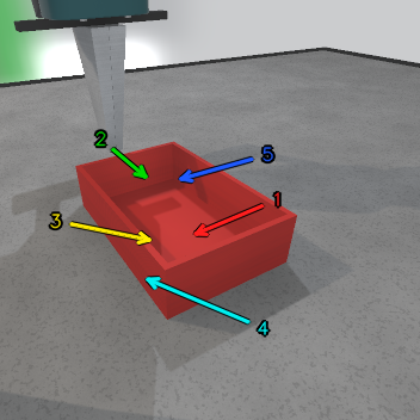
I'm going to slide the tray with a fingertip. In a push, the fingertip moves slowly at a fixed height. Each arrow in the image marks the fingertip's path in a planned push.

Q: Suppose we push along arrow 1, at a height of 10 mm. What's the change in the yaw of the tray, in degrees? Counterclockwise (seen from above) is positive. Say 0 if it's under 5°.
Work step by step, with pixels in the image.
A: The push goes from (262, 206) to (196, 233).
In the image, it goes mostly left.
The center of mass is at (171, 216).
The push's line passes below the center of mass.
Pushing left, below the center of mass, turns it clockwise.
Answer: -16
